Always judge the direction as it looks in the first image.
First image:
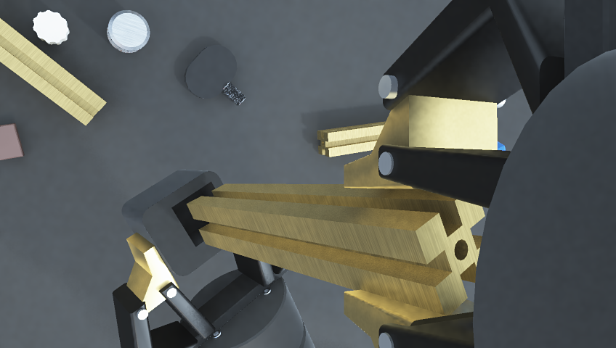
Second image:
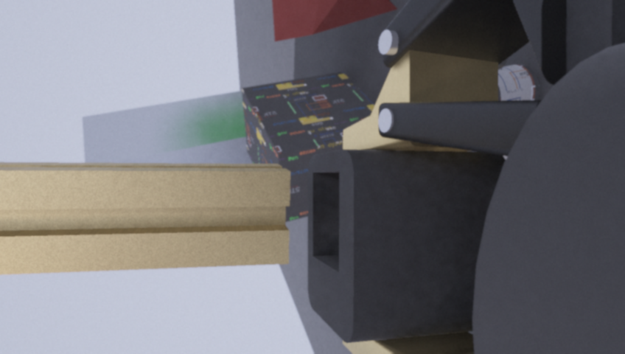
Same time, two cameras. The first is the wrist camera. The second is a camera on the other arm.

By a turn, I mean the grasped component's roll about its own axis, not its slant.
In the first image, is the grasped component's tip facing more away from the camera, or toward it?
away
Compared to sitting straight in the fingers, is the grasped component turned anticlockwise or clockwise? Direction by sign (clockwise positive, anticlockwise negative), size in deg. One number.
-26
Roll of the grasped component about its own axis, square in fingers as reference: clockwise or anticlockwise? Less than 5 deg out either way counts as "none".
anticlockwise
